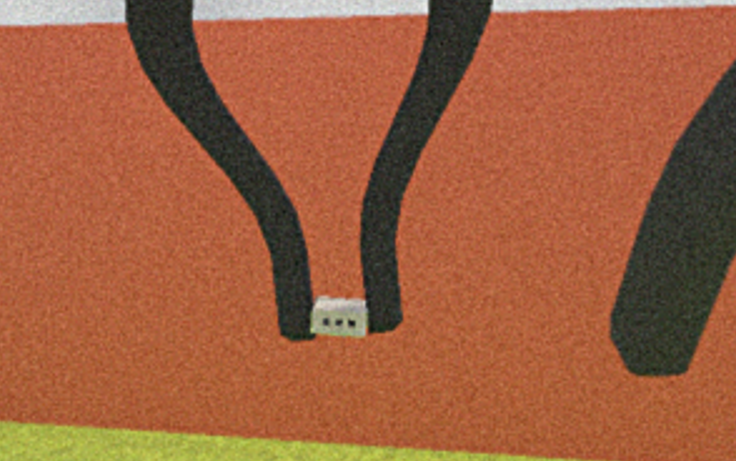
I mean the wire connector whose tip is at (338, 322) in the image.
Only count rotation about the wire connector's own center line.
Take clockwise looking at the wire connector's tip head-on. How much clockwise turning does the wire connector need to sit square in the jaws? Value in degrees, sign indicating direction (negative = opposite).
-11

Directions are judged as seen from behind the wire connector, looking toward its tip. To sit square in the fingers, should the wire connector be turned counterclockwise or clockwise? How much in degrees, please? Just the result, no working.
Clockwise, 11°

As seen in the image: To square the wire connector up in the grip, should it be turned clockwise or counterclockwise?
Counterclockwise

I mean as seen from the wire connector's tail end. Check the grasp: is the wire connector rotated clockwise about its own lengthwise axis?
No

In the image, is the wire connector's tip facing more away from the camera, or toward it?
Toward
